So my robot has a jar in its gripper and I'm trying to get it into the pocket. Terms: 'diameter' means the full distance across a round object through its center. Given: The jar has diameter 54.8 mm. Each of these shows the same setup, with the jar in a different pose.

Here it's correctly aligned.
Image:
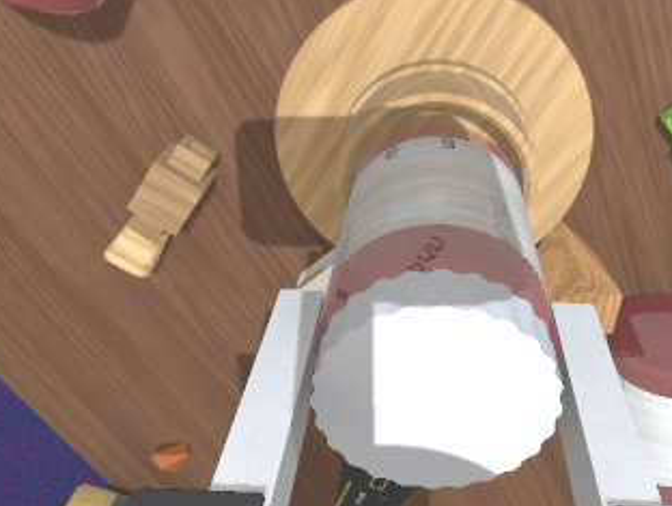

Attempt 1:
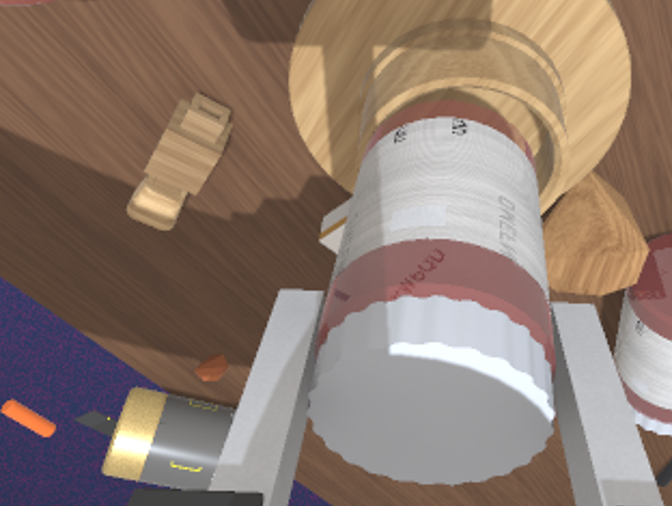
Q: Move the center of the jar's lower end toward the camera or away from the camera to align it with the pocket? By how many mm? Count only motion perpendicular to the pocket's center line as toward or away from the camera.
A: 1.3 mm away
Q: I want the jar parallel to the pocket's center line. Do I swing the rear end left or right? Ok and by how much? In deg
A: 3° right
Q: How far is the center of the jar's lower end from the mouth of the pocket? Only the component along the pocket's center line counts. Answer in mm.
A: 3.8 mm

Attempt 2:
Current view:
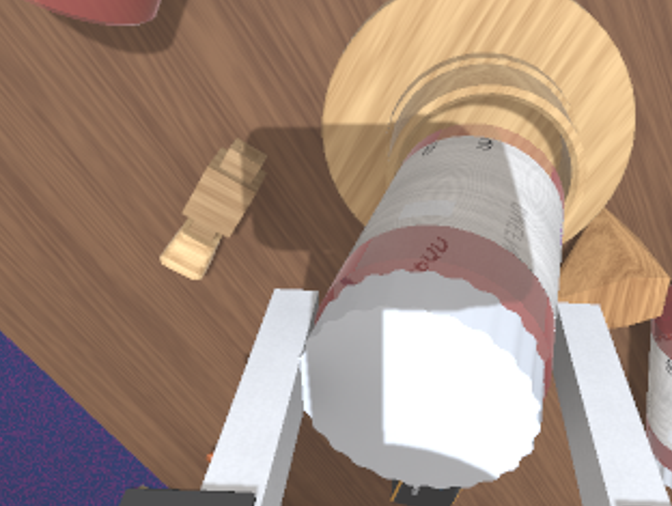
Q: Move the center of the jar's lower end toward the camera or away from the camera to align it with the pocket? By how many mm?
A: 0.6 mm away
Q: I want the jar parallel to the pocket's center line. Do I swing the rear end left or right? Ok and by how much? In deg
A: 12° right
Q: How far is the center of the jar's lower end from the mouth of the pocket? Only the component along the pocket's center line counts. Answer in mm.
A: 13.6 mm
